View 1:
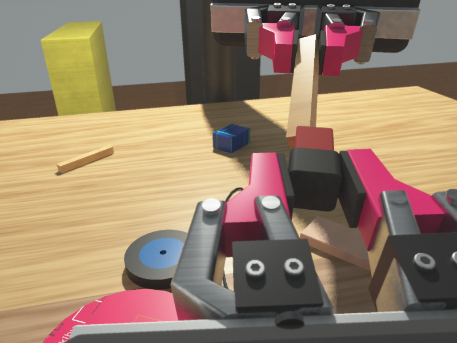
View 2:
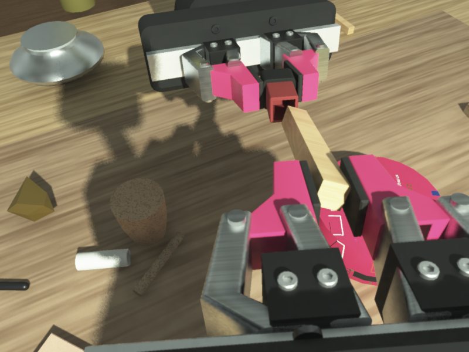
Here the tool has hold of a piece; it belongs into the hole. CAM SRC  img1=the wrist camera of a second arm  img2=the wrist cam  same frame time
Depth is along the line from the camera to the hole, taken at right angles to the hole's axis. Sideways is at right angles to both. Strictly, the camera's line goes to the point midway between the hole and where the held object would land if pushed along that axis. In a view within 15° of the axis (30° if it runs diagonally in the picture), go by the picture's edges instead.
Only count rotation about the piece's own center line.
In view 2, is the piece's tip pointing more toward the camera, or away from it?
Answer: away

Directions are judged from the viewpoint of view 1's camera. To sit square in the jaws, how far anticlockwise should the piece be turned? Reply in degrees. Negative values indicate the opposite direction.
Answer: -19

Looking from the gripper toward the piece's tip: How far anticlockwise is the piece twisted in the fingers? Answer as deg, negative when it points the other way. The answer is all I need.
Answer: -19
